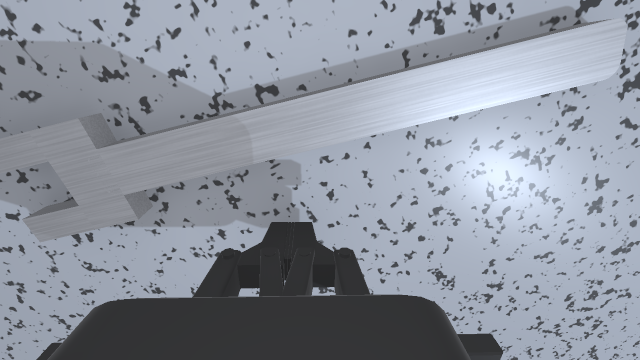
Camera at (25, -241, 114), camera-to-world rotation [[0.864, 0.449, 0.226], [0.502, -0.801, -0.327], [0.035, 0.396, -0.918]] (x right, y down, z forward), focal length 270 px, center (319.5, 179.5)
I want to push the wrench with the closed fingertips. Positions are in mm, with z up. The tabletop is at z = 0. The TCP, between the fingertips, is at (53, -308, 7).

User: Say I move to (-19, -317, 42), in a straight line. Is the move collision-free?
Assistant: Yes.

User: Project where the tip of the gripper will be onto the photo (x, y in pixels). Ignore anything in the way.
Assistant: (56, 223)
